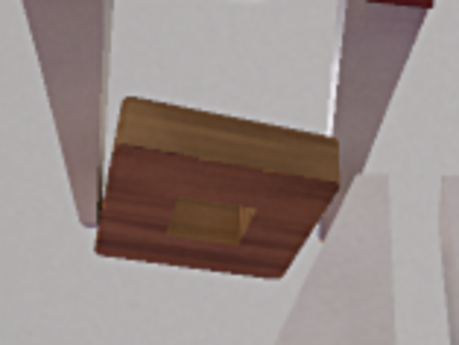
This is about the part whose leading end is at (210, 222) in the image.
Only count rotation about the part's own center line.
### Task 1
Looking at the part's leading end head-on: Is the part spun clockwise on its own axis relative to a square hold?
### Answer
Yes
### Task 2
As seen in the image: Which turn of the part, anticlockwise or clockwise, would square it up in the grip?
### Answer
Anticlockwise
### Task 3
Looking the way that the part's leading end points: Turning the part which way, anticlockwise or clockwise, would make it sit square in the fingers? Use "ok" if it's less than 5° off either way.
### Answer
Clockwise
